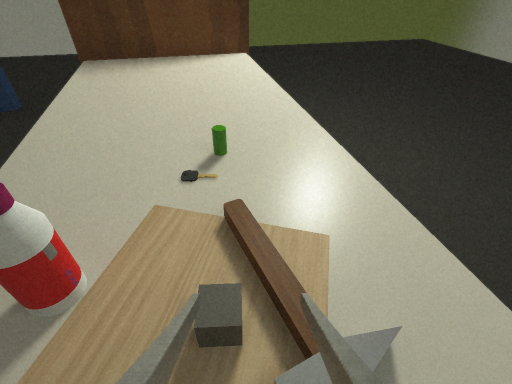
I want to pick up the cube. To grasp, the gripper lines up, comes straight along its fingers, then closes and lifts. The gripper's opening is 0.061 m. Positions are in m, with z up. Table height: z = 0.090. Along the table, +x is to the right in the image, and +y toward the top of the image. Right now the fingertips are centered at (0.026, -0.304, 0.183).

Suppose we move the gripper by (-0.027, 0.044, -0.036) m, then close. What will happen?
The fingers miss it, and close on air.

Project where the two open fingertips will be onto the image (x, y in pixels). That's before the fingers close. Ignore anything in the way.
(180, 271) and (255, 271)

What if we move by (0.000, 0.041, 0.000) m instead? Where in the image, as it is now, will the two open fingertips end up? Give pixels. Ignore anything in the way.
(209, 245) and (293, 245)

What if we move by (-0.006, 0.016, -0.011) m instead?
(196, 285) and (286, 285)

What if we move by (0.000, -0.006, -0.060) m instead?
(208, 349) and (291, 349)

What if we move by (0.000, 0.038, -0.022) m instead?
(211, 267) and (290, 267)
